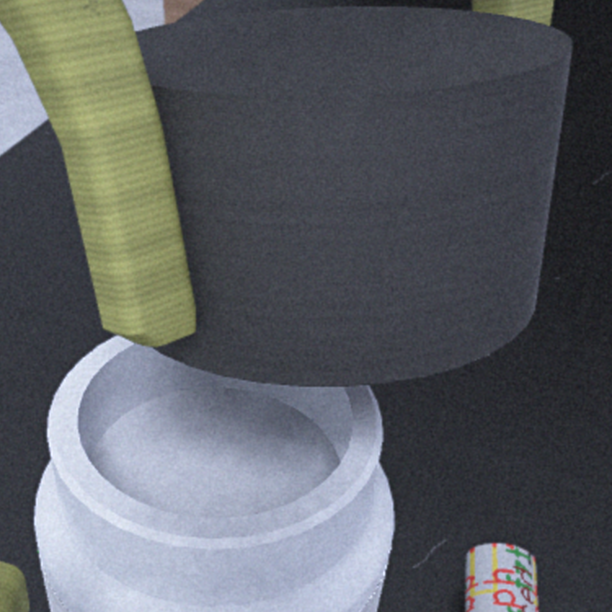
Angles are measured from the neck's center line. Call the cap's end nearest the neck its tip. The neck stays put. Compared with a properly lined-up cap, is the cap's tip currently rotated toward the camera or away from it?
The tip is rotated 14° toward the camera.
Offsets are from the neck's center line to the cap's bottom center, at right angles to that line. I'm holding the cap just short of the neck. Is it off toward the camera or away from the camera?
It's off away from the camera.
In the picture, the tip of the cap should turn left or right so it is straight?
left
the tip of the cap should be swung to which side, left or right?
left
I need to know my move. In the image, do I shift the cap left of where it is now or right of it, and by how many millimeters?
Left of it, 12 mm
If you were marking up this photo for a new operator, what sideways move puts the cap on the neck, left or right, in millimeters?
Left, 12 mm
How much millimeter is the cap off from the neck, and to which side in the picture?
12 mm to the right
